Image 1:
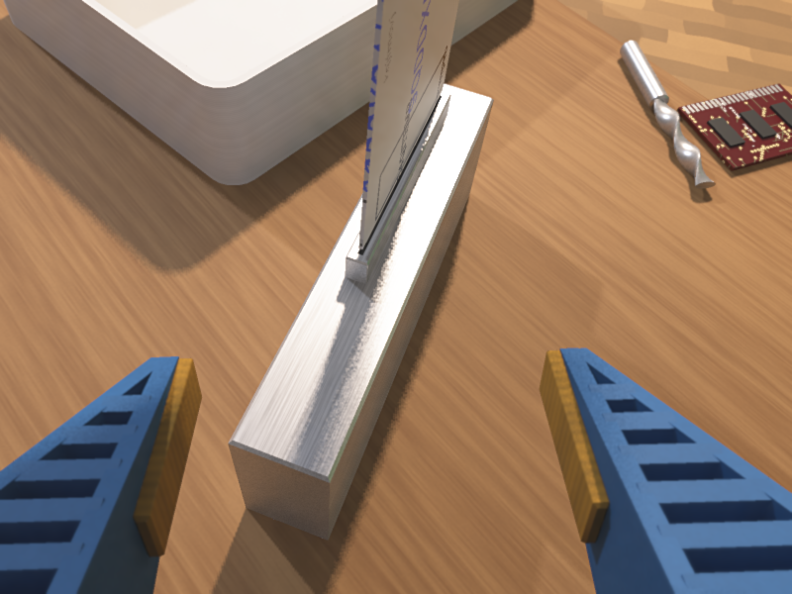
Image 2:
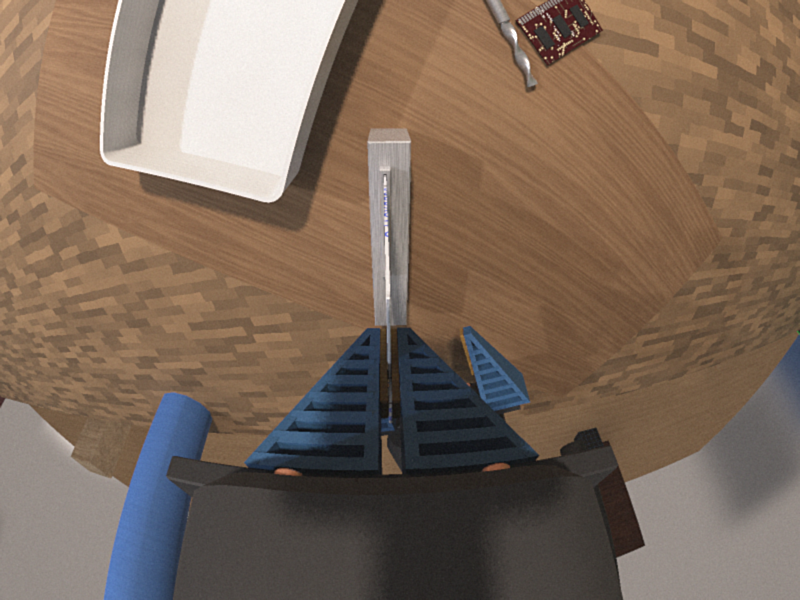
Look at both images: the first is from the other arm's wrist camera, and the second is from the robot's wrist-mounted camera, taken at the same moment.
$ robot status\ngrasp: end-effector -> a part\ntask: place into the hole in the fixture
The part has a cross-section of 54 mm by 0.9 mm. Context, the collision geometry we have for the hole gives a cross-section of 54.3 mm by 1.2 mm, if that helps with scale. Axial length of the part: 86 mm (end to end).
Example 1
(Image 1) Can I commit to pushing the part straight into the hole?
Yes. It's lined up and straight, so guide it straight in.

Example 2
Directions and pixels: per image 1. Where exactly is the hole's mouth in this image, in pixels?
[403, 167]

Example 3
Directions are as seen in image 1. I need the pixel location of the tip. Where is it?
[404, 162]

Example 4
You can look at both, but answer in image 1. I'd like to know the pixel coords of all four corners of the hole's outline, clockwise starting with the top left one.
[436, 97], [441, 98], [364, 251], [358, 249]

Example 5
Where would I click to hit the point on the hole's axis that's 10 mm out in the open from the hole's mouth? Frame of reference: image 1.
[408, 133]

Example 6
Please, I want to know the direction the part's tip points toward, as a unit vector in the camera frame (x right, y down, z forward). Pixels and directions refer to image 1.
[-0.09, 0.56, 0.82]

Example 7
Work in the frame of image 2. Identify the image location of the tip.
[385, 229]

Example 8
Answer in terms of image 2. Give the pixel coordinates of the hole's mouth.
[385, 227]

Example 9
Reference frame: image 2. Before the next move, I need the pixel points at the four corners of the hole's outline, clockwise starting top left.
[383, 176], [386, 176], [387, 272], [385, 272]

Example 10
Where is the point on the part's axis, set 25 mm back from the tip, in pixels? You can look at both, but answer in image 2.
[386, 256]

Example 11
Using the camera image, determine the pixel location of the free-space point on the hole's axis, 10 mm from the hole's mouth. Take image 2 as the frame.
[385, 237]

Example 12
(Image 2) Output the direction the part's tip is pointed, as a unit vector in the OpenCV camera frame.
[-0.05, -0.63, 0.77]

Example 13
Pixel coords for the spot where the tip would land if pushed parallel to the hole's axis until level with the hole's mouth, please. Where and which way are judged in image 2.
[385, 227]

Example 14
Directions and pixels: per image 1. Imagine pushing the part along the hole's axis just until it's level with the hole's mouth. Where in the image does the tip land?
[403, 166]

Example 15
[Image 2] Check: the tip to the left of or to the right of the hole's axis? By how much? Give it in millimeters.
0.0 mm
